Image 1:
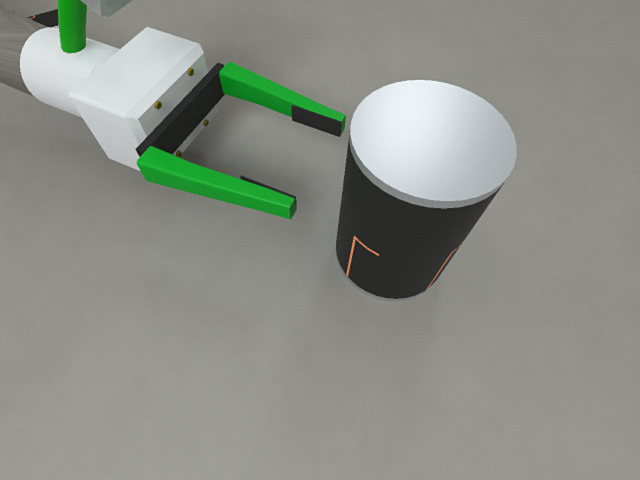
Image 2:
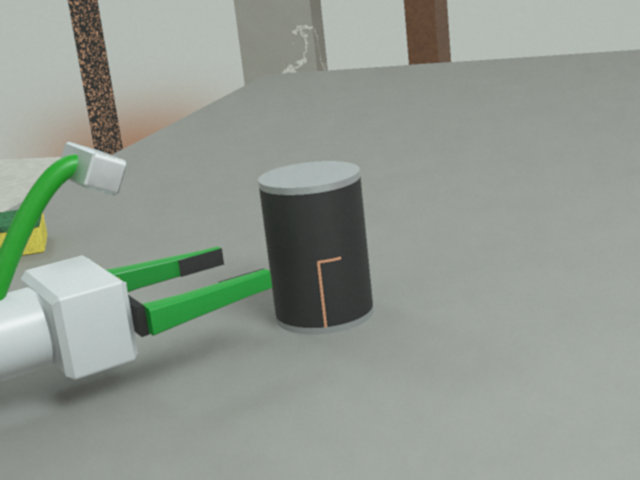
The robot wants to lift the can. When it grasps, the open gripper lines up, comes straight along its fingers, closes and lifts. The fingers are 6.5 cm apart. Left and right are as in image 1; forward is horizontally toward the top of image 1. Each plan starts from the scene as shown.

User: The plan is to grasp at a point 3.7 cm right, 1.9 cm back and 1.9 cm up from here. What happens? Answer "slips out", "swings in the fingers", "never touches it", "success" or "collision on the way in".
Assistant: collision on the way in

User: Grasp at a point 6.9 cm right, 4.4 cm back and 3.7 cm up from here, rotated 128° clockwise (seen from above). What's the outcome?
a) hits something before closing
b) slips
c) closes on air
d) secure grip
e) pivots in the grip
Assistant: a

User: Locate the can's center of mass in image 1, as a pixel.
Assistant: [405, 205]
